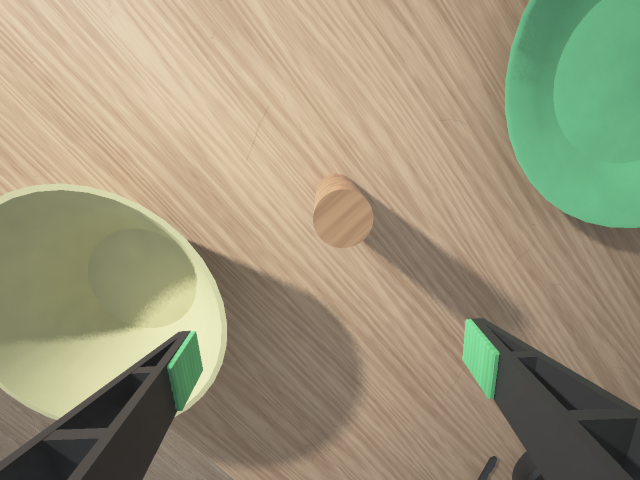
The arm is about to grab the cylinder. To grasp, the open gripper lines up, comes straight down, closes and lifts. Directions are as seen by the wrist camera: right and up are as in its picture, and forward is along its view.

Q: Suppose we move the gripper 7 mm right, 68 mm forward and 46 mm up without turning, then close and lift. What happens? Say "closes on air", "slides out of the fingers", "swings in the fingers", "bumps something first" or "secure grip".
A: secure grip
